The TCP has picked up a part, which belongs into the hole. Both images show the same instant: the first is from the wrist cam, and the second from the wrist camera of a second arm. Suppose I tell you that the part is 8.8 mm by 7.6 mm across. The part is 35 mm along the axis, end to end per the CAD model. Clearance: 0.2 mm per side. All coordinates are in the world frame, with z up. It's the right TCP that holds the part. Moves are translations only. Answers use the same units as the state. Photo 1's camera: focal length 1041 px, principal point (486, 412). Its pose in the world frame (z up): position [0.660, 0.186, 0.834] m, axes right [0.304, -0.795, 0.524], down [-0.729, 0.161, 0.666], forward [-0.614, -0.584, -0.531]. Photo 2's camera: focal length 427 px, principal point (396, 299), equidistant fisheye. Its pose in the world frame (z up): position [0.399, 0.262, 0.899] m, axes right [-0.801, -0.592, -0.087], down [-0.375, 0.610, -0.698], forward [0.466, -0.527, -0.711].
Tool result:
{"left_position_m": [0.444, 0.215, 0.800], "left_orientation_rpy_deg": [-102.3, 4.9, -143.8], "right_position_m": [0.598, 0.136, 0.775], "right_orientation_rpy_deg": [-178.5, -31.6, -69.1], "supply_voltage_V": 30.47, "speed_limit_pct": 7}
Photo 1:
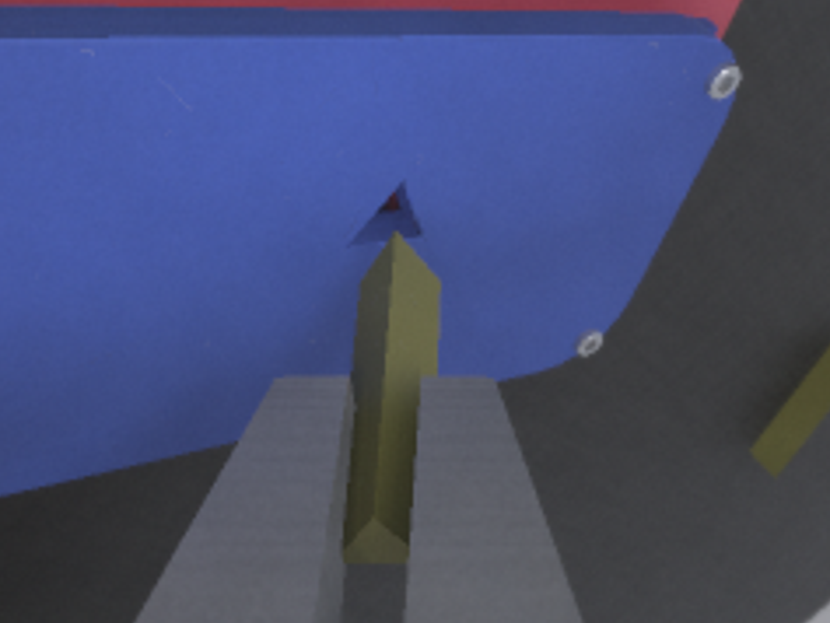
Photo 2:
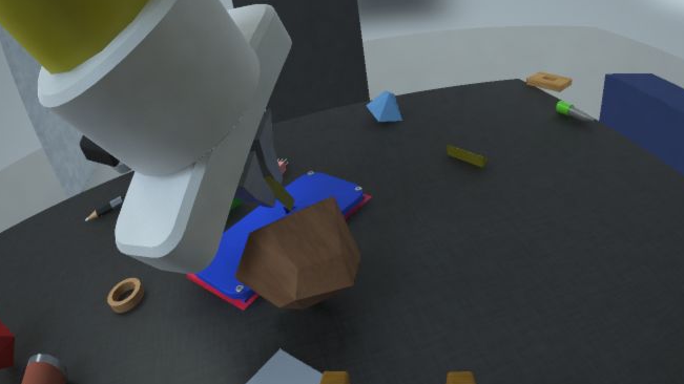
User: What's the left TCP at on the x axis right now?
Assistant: 0.444
